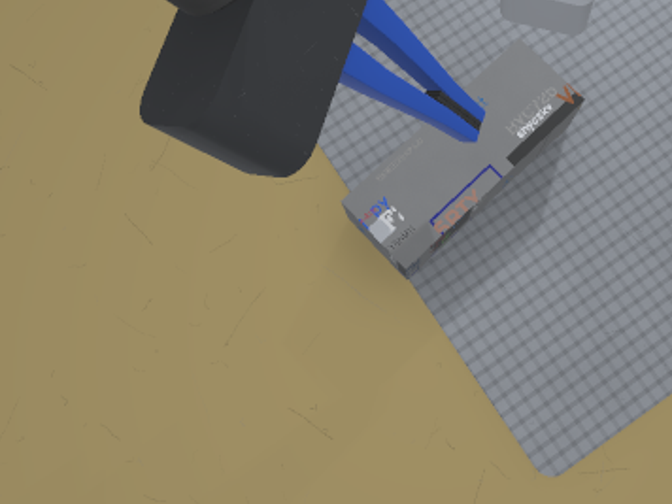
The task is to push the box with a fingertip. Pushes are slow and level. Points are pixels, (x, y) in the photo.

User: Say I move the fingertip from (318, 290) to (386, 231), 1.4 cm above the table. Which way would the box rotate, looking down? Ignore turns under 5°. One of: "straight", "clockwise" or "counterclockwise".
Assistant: straight
